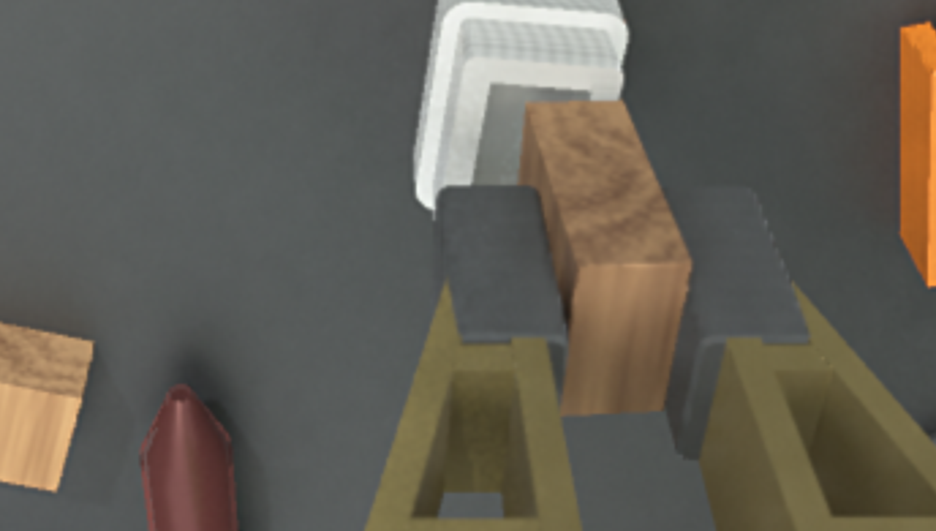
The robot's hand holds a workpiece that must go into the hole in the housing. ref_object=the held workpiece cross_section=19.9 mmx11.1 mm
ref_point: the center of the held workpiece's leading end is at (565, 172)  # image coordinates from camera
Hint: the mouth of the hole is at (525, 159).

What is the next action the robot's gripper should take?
Tilt the workpiece's rear end 4 degrees left, pivoting on its leading end. Twist it 5 degrees clockwise, as seen from its rear end. Move the workpiece 4.2 mm left and 1.1 mm to the near side. Then slide it straight in.

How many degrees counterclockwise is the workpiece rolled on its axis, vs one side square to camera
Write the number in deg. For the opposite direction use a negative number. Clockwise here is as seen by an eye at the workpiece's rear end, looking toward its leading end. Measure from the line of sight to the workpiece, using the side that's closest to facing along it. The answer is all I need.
-20
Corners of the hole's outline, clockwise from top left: (490, 82), (592, 90), (559, 229), (463, 223)
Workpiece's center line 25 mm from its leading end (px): (614, 317)
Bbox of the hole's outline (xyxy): [463, 82, 592, 229]
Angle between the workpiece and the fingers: 4 degrees
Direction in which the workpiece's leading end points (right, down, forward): [-0.09, -0.54, 0.84]
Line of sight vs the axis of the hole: 37 degrees
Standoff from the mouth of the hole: 2.4 mm
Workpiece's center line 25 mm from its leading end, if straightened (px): (598, 321)
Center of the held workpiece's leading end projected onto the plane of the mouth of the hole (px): (562, 159)
